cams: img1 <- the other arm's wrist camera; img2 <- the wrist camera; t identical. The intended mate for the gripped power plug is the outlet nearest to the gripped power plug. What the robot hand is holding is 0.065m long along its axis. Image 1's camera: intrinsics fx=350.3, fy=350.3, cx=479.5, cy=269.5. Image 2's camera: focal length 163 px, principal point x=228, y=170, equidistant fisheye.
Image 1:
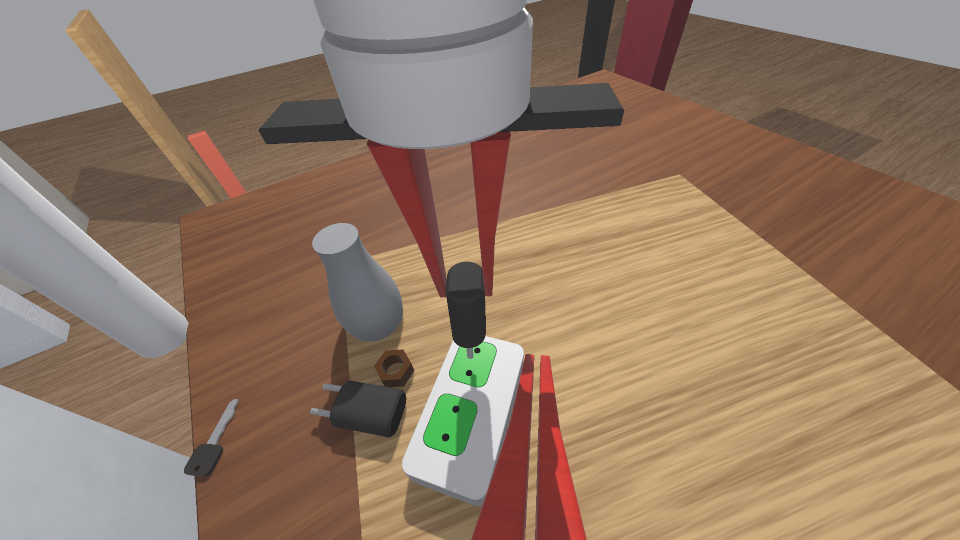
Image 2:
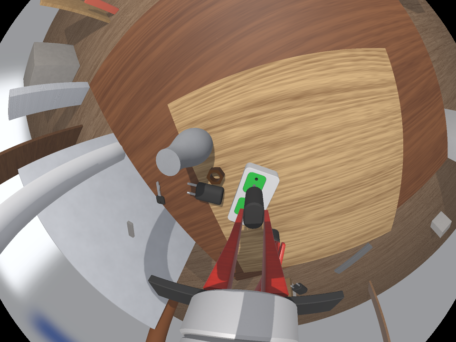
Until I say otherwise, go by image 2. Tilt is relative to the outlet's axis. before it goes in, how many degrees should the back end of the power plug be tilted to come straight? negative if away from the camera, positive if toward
-5°

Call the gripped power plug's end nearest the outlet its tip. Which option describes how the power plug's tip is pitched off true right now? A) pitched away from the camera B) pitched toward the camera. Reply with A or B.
A

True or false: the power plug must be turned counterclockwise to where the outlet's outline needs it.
False

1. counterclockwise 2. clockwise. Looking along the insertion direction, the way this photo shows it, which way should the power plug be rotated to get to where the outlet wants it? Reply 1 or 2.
2

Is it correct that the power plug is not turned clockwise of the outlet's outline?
Yes
